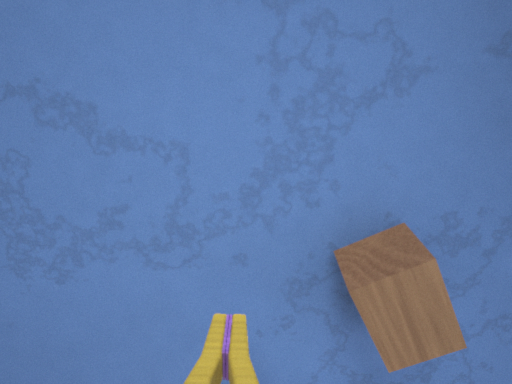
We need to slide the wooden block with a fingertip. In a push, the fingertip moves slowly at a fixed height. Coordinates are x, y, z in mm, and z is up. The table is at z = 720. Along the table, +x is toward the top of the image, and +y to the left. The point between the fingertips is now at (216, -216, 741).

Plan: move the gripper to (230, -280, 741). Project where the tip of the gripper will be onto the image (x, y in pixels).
(388, 302)

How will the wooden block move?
It slides, and turns clockwise by about 30° (seen from above).
